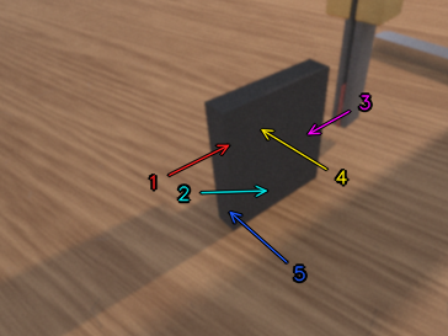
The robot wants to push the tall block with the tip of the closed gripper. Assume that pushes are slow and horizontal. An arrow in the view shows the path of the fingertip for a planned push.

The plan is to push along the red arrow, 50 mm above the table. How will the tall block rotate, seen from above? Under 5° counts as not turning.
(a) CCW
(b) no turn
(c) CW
b

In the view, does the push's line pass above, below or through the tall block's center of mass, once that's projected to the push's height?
Through it

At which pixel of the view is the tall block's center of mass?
(271, 146)

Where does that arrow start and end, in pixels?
From (169, 175) to (228, 145)
